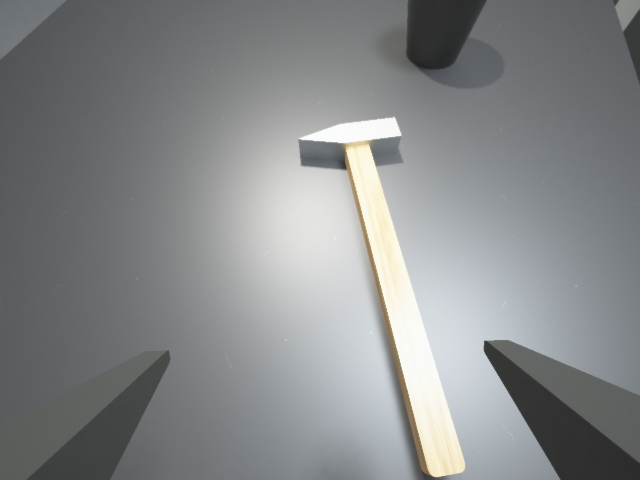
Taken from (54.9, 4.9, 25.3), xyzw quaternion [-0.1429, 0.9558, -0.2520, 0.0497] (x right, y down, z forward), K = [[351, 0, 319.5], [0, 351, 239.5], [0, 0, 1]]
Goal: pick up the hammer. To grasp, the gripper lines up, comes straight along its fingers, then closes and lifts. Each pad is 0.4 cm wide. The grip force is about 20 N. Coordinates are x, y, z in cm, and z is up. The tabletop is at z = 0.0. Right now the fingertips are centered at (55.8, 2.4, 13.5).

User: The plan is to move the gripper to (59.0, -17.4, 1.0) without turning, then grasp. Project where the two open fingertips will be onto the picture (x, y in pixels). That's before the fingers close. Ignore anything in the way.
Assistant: (300, 159) and (412, 156)

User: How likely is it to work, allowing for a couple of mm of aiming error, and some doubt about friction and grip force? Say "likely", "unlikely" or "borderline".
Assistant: likely
